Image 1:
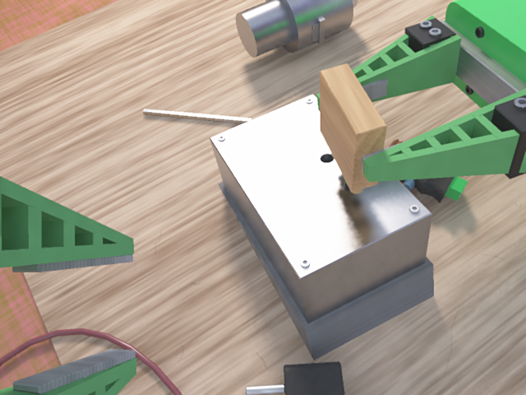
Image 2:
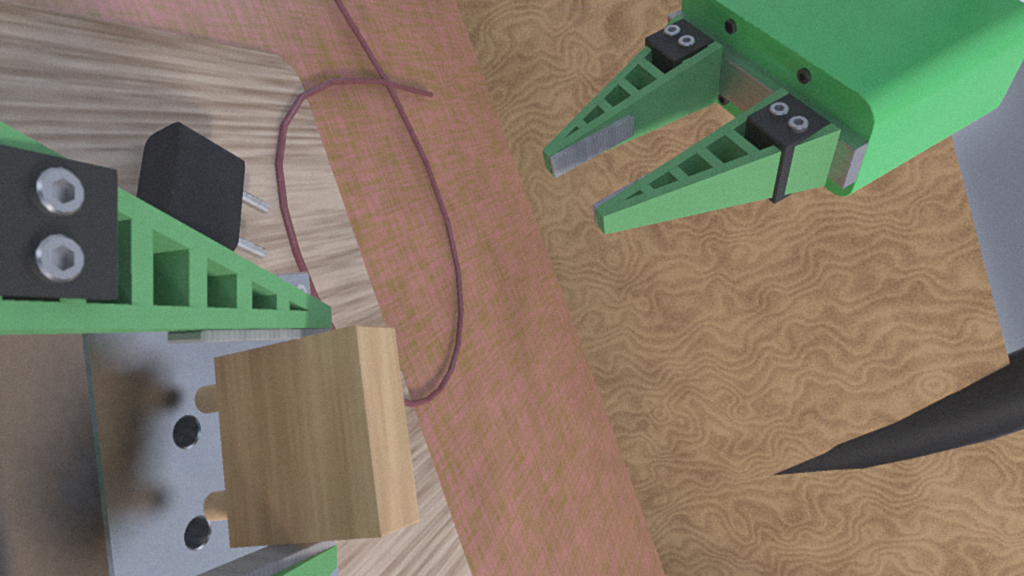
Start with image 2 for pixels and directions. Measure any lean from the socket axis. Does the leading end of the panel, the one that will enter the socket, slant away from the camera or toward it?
away
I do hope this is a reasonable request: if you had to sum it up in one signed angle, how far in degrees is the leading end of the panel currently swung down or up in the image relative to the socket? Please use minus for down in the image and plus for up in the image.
-7.9°
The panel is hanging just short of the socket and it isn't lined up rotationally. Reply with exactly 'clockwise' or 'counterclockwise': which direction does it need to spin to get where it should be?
counterclockwise
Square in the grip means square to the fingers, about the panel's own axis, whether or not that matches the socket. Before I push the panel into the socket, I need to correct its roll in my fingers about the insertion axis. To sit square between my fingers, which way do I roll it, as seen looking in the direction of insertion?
Counterclockwise
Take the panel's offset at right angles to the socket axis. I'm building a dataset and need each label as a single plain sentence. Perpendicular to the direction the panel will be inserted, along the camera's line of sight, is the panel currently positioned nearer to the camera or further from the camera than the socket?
It is positioned nearer to the camera.
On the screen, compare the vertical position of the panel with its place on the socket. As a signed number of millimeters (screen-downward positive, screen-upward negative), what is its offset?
-6.5 mm
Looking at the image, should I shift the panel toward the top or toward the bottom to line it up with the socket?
Shift it toward the bottom of the image.
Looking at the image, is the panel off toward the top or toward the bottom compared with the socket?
It's off toward the top of the image.
